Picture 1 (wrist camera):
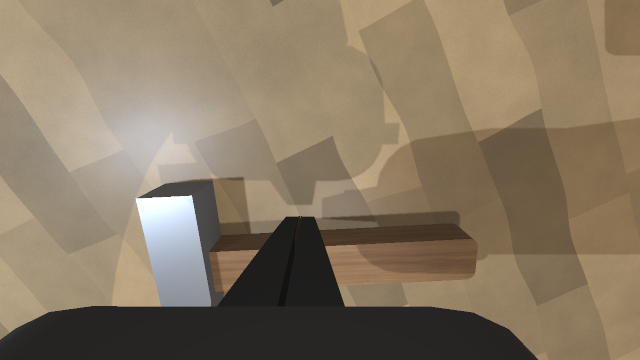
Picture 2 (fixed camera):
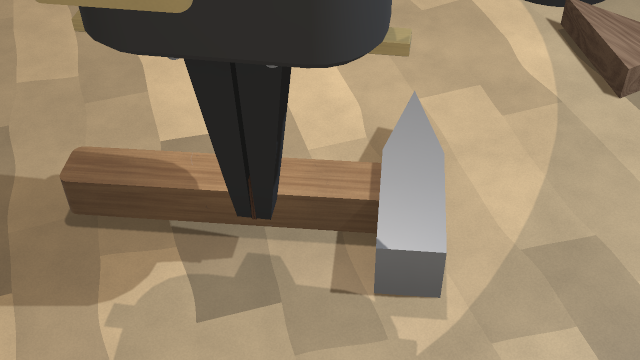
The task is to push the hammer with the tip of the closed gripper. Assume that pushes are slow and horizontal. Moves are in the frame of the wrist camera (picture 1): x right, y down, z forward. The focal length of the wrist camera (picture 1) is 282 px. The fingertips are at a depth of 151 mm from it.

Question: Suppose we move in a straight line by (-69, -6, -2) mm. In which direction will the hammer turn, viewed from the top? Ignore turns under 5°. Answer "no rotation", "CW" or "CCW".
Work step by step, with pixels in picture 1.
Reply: The push goes from (300, 226) to (169, 215).
In picture 1, it goes mostly left.
The center of mass is at (204, 260). Projected to the push's height, it's at (196, 270).
The push's line passes above the center of mass.
Pushing left, above the center of mass, turns it counterclockwise.
Answer: CCW

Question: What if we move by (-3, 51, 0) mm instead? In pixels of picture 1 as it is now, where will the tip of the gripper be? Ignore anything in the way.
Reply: (295, 322)

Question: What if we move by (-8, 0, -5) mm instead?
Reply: (283, 228)

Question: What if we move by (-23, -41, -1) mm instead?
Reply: (257, 149)

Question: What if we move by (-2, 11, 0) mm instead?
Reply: (295, 246)

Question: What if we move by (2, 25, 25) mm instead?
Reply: (306, 260)
